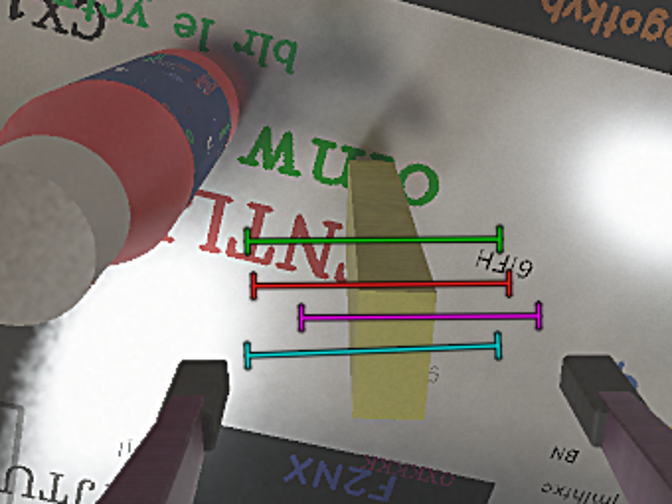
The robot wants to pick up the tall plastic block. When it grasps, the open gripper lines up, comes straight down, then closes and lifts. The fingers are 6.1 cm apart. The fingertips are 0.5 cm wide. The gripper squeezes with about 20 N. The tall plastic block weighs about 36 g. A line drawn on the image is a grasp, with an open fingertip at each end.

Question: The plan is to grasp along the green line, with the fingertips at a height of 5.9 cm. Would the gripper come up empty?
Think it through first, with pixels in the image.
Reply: Open fingertips: (247, 241) and (499, 239)
Way in: clear.
The fingers overlap it by 2.8 cm from their tips.
Width at the pads: 1.5 cm
Once gripped, the pads press on it head-on.
Weight: about 36 g
Center of mass: (378, 260), 1.4 cm horizontally from the middle of where it's gripped
The pads can hold that.
Answer: No.
